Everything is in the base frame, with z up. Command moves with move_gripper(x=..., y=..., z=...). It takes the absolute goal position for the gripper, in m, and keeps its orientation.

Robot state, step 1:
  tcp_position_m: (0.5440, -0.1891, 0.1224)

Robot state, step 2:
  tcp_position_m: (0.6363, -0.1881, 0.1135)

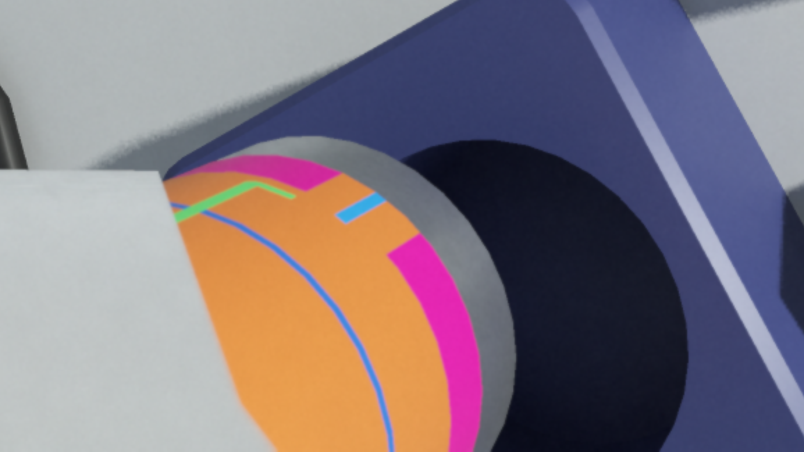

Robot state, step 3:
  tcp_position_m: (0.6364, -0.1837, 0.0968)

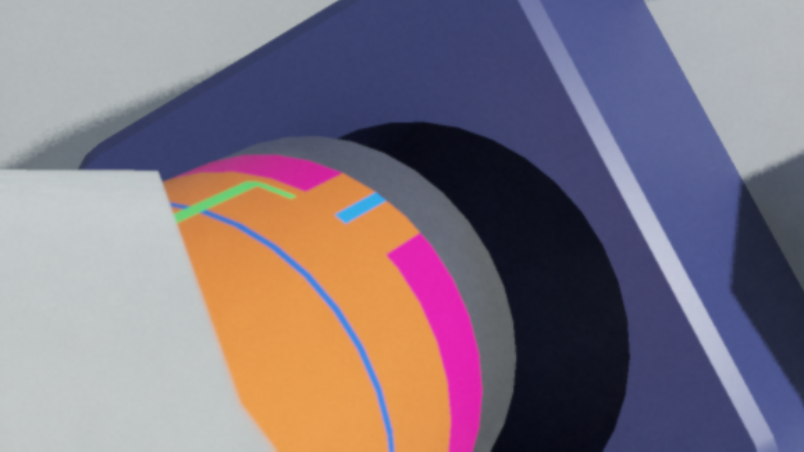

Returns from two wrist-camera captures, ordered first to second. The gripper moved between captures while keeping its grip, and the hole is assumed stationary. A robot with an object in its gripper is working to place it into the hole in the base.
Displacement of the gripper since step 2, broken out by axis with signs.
(0.0001, 0.0044, -0.0167)
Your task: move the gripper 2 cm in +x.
move_gripper(x=0.6564, y=-0.1837, z=0.0968)
